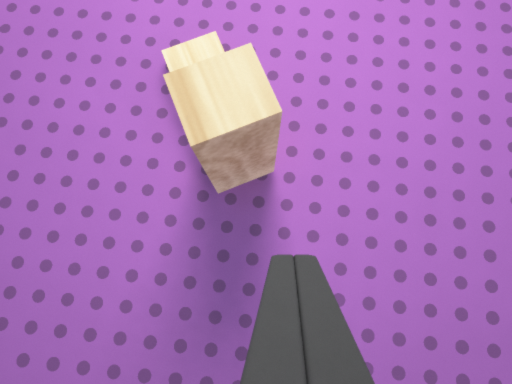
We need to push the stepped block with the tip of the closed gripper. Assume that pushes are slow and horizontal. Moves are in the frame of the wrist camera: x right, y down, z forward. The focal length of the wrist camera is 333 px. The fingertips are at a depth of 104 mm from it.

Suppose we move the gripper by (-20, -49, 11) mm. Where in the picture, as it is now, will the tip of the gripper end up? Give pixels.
(231, 114)

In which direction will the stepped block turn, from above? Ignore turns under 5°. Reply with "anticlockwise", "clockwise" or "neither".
neither
